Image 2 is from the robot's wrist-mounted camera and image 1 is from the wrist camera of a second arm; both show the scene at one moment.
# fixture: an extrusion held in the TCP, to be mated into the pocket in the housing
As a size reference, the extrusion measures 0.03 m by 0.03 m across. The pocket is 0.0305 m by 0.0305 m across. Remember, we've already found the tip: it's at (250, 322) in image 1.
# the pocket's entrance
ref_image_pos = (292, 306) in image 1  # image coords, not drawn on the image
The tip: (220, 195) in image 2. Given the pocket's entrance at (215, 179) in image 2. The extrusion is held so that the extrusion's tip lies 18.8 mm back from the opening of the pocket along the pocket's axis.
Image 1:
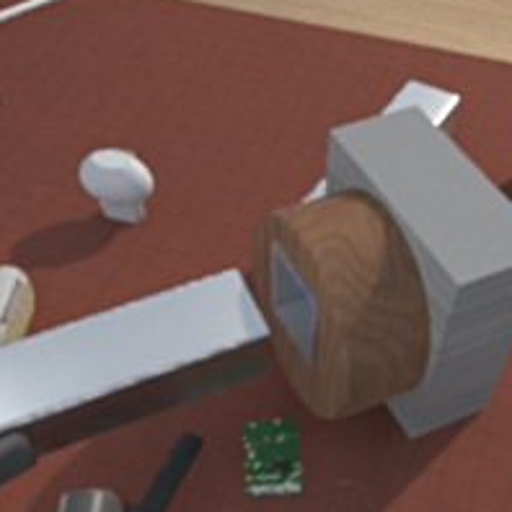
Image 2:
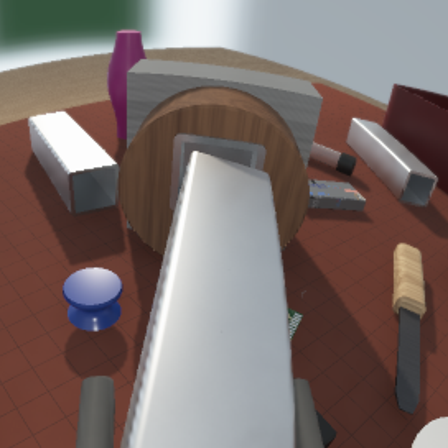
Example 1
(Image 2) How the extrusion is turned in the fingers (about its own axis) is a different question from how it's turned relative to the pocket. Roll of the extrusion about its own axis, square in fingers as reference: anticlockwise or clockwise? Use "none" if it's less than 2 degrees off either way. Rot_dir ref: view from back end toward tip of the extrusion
Clockwise
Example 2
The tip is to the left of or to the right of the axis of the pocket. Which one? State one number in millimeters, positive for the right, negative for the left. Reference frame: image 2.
2.3
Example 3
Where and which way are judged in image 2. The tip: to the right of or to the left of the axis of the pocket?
Right
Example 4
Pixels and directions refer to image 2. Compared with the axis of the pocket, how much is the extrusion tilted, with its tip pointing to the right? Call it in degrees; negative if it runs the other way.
0
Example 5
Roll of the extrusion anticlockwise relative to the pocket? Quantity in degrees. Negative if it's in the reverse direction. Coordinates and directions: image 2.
-10
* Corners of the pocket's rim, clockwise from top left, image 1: (275, 250), (312, 305), (308, 360), (275, 308)
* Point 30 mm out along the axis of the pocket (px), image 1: (220, 332)
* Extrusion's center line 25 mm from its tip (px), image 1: (187, 344)
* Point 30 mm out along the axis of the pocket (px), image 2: (213, 213)
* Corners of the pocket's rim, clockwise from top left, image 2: (181, 141), (258, 152), (246, 214), (176, 205)
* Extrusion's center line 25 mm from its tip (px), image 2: (218, 229)
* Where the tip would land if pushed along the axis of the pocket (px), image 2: (221, 175)
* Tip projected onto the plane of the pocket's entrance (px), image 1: (295, 306)
